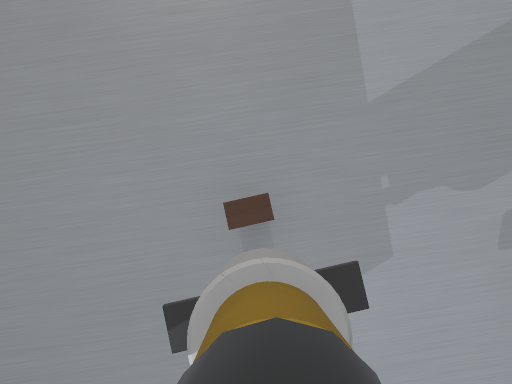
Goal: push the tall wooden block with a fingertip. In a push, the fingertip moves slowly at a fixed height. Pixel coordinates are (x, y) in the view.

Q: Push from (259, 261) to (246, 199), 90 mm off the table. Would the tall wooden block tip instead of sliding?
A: Yes.
